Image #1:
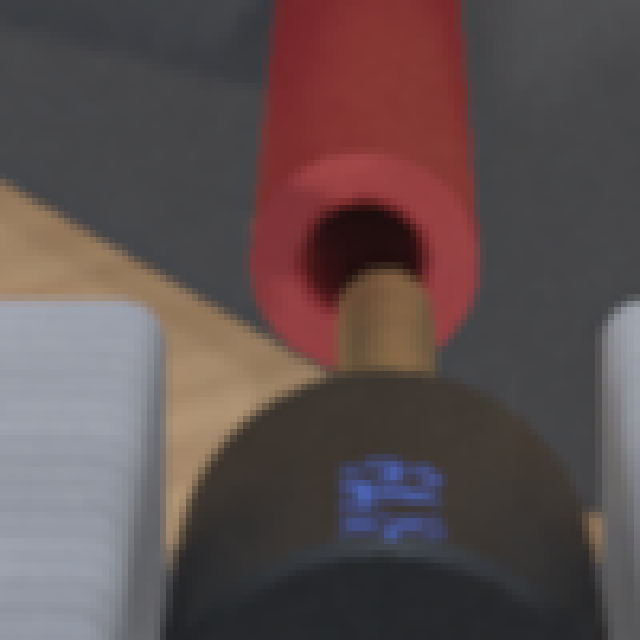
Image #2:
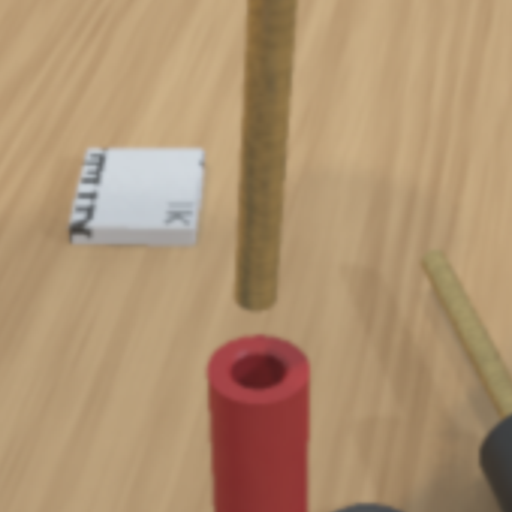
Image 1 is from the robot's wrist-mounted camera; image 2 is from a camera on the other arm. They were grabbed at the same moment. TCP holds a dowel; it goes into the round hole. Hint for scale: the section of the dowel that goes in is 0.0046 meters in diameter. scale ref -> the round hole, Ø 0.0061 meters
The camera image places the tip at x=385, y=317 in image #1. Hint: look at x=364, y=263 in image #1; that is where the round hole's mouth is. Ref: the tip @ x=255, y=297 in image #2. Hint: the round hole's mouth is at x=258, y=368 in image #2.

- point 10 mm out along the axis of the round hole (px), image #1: x=363, y=319
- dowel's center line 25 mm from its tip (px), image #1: x=384, y=445
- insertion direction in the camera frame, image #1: [0.00, -0.27, 0.96]
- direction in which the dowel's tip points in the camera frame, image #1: [0.00, -0.20, 0.98]
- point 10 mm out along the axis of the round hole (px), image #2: x=257, y=297
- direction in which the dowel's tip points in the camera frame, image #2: [0.01, 0.74, 0.67]
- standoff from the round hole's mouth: 11.0 mm
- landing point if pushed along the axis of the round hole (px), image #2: x=256, y=375
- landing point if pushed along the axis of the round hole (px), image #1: x=385, y=256
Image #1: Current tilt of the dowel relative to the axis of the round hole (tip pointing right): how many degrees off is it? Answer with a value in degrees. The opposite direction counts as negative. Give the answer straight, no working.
0
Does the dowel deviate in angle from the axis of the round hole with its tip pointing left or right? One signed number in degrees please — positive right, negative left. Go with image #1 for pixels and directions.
0
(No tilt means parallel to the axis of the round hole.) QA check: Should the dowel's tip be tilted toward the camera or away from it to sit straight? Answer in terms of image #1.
The tip should be tilted 4° toward the camera.
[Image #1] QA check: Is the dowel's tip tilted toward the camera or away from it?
The tip is tilted 4° away from the camera.
